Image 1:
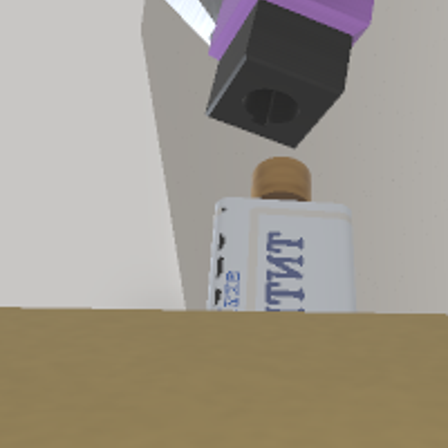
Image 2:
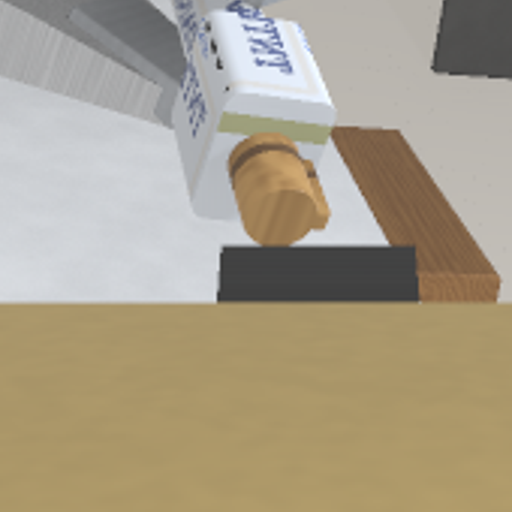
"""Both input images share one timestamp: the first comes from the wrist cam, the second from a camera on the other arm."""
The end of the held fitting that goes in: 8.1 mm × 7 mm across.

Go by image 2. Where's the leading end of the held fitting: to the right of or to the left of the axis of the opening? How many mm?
Left, 3.3 mm
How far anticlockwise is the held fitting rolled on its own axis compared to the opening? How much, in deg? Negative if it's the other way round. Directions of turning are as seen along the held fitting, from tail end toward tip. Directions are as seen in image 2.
+19
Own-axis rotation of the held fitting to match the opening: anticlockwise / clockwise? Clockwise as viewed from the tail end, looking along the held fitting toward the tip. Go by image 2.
Clockwise
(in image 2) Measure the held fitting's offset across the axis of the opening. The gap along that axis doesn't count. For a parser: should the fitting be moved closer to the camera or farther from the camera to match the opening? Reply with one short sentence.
It should be moved closer to the camera.
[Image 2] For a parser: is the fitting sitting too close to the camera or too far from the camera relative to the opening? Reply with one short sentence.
It is too far from the camera.
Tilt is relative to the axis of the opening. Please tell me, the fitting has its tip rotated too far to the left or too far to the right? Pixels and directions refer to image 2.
Too far to the right.
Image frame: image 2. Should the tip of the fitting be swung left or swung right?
It should be swung left.
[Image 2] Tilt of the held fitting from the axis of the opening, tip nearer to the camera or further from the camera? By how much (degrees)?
Nearer, 5 degrees
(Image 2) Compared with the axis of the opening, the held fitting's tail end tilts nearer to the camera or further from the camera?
Further
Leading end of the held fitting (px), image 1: (281,175)
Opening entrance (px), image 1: (271,106)
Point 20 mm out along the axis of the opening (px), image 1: (240,247)
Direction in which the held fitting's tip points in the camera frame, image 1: [0.01, -0.68, 0.74]
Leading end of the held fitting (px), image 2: (281,218)
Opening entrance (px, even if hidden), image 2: (318,297)
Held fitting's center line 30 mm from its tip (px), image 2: (225,40)
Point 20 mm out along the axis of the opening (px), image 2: (318,135)
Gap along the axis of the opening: 11.2 mm
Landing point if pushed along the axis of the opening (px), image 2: (278,315)
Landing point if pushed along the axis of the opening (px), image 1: (296,99)
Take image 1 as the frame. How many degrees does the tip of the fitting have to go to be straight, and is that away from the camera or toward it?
12°, toward the camera
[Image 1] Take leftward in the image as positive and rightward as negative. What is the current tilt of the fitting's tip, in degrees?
8°
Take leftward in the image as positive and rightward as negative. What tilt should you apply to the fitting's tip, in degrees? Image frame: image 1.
-8°
